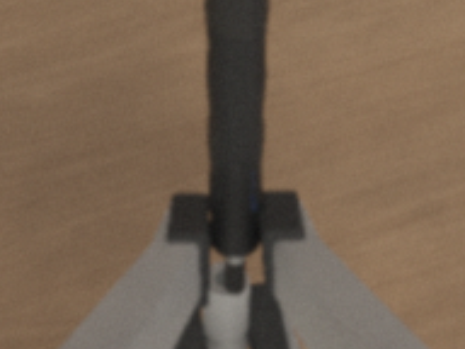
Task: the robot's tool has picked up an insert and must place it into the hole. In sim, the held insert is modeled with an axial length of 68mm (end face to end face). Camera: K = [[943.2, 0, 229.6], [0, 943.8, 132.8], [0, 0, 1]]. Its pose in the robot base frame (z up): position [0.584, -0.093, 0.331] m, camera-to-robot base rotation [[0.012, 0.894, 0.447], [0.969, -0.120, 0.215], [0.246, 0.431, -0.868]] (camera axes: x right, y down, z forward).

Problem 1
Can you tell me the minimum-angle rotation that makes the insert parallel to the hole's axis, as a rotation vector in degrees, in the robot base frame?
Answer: [0, 0, 0]

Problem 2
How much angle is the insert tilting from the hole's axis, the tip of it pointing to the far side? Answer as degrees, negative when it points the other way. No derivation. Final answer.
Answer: 0

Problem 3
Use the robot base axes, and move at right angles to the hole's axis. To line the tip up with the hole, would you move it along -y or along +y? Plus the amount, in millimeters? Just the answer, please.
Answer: 1.2 mm -y

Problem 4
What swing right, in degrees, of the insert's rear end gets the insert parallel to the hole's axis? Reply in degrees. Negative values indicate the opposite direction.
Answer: 0

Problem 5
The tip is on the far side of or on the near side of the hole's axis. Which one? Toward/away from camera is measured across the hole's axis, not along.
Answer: near side

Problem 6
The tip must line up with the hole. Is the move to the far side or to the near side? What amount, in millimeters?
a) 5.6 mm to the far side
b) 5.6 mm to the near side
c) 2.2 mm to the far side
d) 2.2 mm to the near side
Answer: c

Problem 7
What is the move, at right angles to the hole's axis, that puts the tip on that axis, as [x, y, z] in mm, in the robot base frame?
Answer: [-0.6, -1.2, -2.4]

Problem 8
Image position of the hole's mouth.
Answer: (225, 278)

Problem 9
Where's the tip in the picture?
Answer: (234, 287)

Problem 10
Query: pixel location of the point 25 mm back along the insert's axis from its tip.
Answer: (235, 192)

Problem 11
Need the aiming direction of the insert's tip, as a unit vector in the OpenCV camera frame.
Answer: [0.00, 0.74, 0.68]

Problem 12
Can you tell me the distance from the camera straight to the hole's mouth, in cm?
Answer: 17.7 cm

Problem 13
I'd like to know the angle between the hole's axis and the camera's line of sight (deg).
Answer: 39

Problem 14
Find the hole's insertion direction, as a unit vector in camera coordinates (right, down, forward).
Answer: [0.00, 0.74, 0.68]

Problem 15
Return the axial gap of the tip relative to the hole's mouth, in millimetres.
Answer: 0.2

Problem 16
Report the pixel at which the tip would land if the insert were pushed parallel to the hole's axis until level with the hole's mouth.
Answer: (234, 287)

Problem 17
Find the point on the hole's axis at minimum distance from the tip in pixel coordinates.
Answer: (225, 277)

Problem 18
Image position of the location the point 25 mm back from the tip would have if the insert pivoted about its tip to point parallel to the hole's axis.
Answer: (235, 192)

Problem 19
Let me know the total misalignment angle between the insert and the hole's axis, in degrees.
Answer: 0
